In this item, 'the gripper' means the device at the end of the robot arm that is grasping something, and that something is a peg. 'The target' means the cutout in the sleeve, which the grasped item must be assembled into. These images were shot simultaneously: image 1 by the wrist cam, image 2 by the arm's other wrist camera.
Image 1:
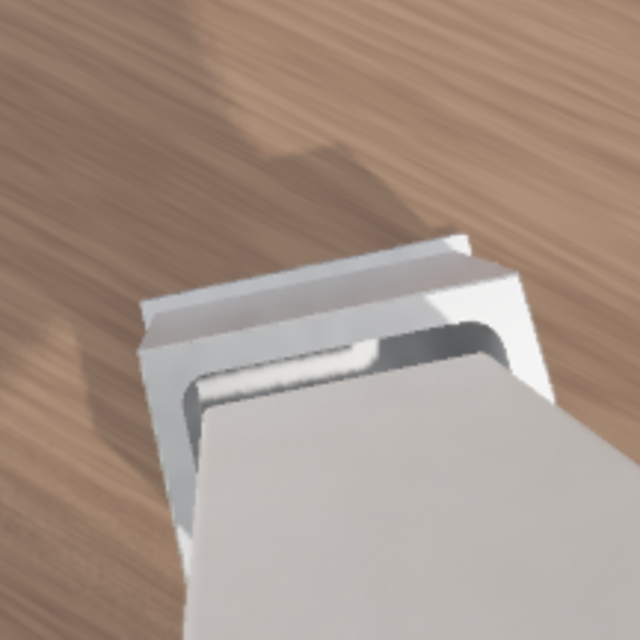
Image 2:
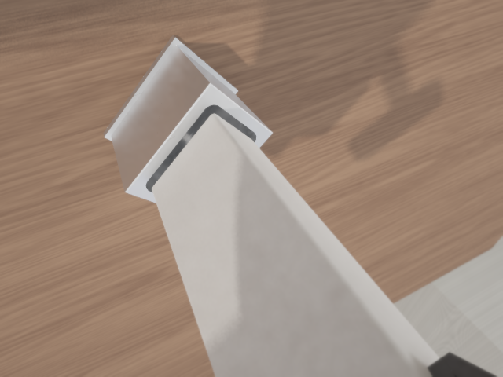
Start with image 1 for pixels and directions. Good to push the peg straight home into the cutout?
Yes. It's lined up and straight, so push it straight in.
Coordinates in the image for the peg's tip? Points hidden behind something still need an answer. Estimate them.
(367, 474)
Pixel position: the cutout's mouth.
(363, 461)
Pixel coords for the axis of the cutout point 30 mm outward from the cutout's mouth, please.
(400, 540)
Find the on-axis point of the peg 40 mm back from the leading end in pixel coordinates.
(423, 599)
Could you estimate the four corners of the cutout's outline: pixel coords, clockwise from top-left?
(176, 379), (496, 314), (563, 549), (226, 612)
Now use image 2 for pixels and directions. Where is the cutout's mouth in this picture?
(203, 161)
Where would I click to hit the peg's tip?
(202, 163)
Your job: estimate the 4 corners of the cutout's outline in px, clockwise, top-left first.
(211, 100), (260, 136), (196, 209), (141, 188)
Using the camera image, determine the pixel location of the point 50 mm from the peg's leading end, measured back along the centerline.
(267, 275)
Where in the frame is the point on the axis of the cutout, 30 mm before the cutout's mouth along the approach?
(235, 217)
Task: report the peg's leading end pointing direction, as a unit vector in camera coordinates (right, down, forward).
[-0.41, -0.60, 0.68]
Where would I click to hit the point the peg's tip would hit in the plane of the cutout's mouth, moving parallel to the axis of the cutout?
(200, 160)
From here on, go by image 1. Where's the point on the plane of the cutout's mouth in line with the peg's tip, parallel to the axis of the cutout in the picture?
(365, 470)
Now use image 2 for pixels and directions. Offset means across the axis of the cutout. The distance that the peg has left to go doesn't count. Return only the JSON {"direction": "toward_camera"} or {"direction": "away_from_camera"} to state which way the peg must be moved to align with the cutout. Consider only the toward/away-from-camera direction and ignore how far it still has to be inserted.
{"direction": "away_from_camera"}
